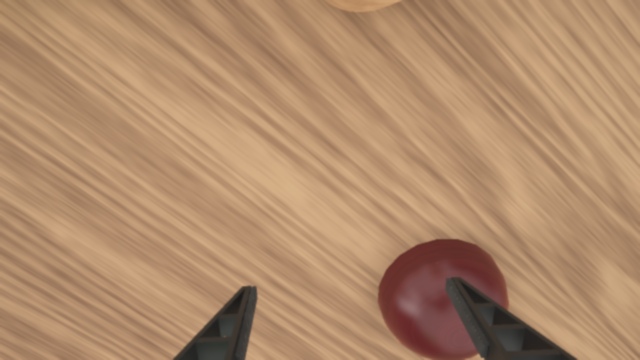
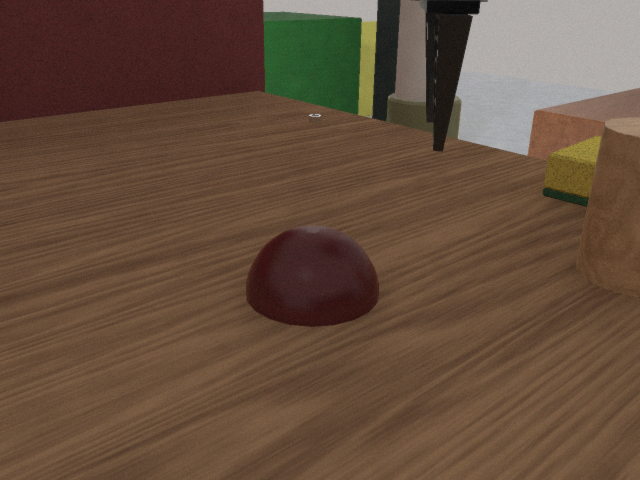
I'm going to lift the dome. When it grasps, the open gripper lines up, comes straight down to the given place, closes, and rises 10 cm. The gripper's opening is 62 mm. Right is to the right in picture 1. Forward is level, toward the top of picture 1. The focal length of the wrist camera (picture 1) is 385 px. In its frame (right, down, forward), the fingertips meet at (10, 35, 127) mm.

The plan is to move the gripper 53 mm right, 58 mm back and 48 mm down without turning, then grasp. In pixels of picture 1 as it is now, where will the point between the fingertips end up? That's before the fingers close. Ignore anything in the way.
(443, 323)

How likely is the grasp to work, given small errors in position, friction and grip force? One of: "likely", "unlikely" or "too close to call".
unlikely

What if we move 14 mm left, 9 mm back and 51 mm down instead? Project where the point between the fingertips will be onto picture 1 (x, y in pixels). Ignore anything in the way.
(309, 236)

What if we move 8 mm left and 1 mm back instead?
(326, 290)
